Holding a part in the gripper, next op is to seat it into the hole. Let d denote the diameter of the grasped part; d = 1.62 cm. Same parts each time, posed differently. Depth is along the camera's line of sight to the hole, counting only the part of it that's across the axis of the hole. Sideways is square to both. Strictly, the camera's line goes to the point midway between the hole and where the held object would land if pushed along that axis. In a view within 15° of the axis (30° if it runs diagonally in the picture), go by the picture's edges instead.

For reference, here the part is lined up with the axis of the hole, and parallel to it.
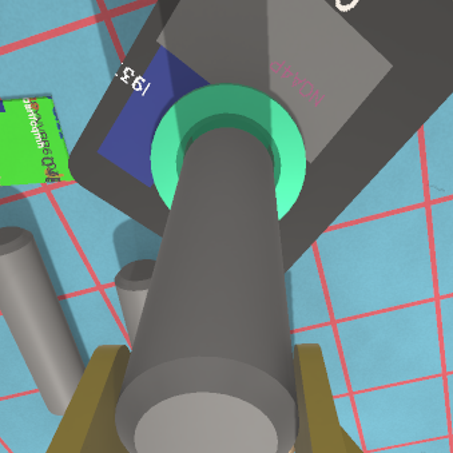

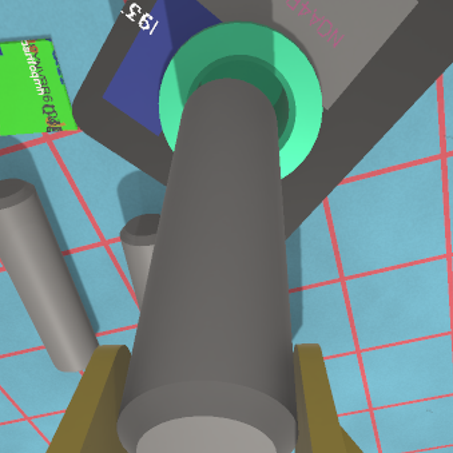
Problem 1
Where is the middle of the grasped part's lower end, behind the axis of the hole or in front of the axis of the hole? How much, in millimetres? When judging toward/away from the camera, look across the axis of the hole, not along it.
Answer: 1 mm behind
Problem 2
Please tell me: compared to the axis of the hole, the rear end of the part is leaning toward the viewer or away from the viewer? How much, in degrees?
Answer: 5° away
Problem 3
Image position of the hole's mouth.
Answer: [240, 114]
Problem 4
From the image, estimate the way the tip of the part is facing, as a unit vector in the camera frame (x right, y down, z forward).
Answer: [-0.01, -0.72, 0.70]

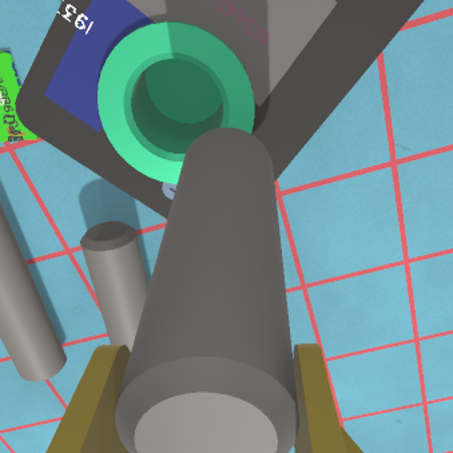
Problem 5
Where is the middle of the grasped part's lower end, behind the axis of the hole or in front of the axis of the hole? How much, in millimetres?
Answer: 6 mm behind
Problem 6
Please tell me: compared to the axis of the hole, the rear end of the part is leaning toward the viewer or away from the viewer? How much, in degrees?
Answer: 1° toward
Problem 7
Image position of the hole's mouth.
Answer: [176, 110]
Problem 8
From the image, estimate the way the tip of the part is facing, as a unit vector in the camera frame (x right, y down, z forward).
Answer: [-0.02, -0.60, 0.80]

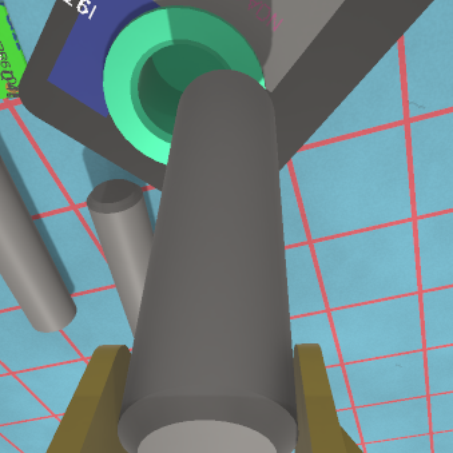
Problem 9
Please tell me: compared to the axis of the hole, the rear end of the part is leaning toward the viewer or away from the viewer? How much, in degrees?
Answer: 0°
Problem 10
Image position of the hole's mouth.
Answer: [185, 97]
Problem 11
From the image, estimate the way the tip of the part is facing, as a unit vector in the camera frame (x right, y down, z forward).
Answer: [-0.01, -0.74, 0.68]

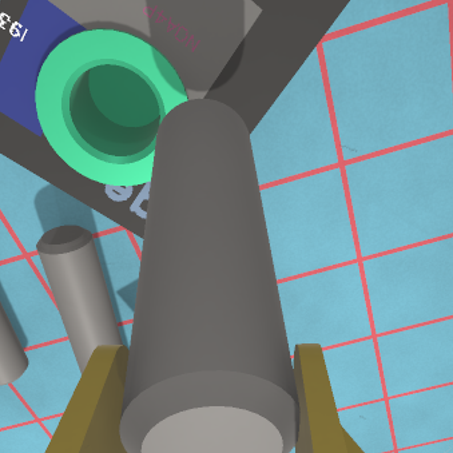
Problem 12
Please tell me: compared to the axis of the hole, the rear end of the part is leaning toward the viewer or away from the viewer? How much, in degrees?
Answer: 4° away
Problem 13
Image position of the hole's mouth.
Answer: [114, 114]
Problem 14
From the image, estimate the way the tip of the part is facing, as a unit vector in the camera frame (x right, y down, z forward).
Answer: [-0.09, -0.67, 0.74]

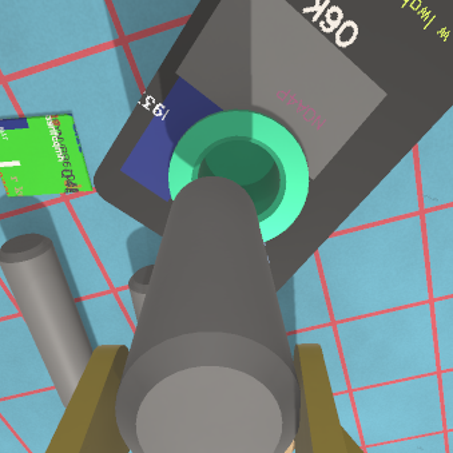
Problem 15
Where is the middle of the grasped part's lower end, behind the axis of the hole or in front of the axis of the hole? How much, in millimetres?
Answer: 3 mm behind
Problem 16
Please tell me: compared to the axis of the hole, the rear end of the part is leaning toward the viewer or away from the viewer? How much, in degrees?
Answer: 10° toward
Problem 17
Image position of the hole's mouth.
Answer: [238, 183]
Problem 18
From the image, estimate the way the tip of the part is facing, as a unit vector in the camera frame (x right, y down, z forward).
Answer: [-0.07, -0.45, 0.89]

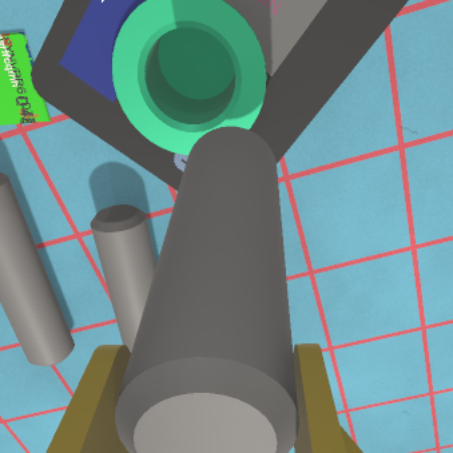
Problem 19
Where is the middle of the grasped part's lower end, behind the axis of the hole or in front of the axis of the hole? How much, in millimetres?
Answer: 10 mm behind
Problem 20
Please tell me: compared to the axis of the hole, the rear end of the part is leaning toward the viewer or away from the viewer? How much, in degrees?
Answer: 0°
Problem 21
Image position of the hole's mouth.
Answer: [189, 79]
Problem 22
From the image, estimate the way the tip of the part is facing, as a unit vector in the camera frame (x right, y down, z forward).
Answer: [0.00, -0.60, 0.80]
